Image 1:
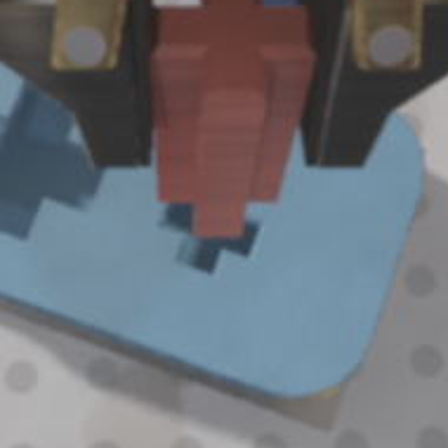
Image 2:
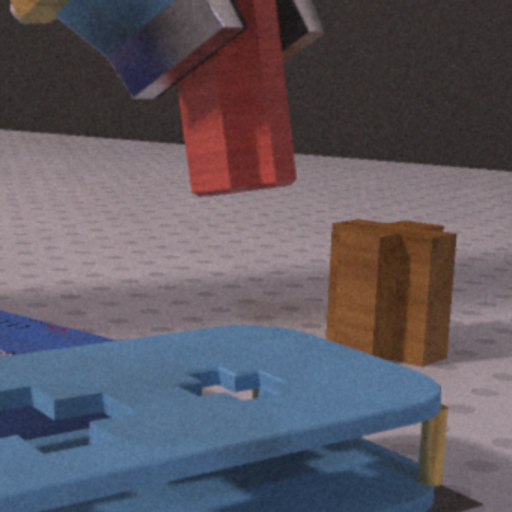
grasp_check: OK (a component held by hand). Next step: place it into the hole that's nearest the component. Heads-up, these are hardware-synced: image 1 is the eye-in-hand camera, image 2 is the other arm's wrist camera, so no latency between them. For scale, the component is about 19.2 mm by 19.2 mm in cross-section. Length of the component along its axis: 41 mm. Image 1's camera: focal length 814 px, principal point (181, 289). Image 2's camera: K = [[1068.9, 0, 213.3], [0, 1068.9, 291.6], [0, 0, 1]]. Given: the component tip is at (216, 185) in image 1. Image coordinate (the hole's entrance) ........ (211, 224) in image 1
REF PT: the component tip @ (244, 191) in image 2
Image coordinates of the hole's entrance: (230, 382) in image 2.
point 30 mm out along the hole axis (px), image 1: (219, 185)
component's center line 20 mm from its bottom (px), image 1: (223, 120)
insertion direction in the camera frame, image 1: [-0.01, 0.14, 0.99]
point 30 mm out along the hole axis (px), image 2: (235, 232)
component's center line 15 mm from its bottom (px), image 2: (234, 111)
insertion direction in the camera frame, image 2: [-0.03, 0.98, 0.21]
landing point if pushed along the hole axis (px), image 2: (237, 385)
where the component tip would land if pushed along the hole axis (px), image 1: (207, 234)

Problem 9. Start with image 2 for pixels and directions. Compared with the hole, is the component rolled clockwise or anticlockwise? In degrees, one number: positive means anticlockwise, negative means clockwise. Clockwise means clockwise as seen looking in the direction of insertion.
20.2

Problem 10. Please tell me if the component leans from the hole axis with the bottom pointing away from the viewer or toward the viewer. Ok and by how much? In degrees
6.1° toward

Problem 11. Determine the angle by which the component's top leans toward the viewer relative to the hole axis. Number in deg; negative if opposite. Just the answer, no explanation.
-6.1

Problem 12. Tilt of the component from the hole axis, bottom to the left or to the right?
right

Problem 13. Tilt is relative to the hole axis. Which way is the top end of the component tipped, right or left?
It's tipped left.

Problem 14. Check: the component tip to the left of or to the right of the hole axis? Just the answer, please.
right

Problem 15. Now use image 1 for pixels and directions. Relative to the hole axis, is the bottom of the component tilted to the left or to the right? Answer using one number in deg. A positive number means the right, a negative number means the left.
0.1
